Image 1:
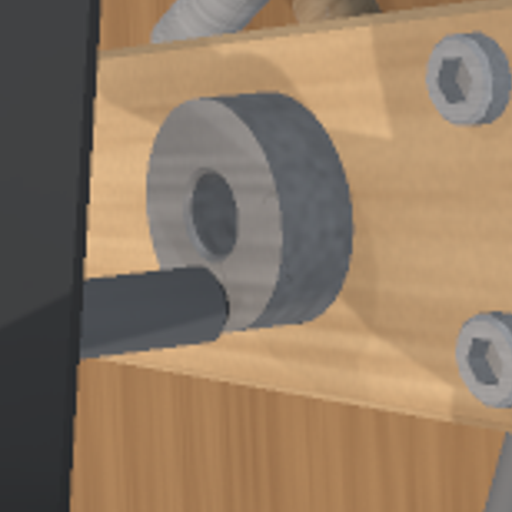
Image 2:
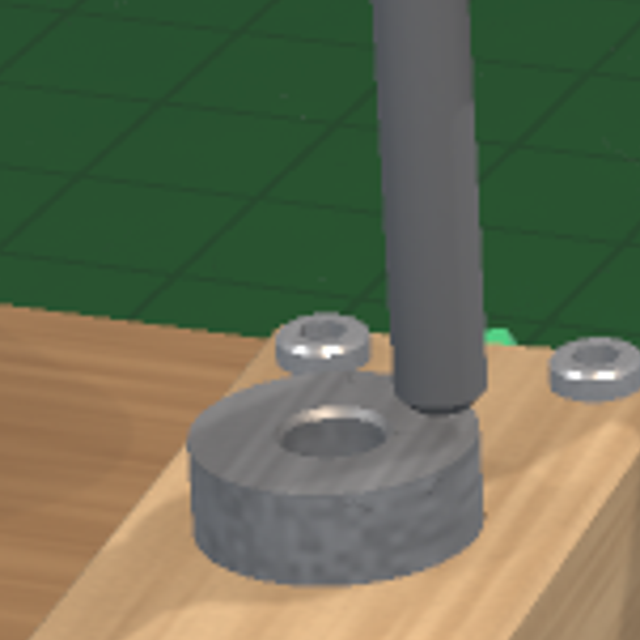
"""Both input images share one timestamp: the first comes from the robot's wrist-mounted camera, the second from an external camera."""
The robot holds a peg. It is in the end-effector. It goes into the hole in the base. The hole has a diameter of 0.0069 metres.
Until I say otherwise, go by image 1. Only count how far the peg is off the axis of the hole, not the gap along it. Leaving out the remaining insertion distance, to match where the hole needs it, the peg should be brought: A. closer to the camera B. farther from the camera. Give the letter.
B
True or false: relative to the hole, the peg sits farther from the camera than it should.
False
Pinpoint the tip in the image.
(214, 302)
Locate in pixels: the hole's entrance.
(209, 214)
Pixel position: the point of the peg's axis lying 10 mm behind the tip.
(105, 316)
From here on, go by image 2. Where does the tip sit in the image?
(441, 402)
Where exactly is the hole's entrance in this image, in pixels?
(333, 432)
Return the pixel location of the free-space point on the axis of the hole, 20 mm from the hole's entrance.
(316, 146)
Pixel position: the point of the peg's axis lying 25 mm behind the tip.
(422, 42)
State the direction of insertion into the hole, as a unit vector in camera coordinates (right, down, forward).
[0.05, 0.85, 0.52]
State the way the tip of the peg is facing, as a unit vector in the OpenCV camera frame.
[0.05, 0.85, 0.52]
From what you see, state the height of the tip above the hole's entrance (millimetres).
1.8 mm
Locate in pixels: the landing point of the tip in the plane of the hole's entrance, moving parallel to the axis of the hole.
(442, 428)
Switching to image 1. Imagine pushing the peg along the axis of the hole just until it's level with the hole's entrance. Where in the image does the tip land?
(233, 300)
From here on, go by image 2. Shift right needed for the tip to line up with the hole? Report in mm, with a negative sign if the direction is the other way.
-7.2
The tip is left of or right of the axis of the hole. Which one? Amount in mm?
Right, 7.2 mm
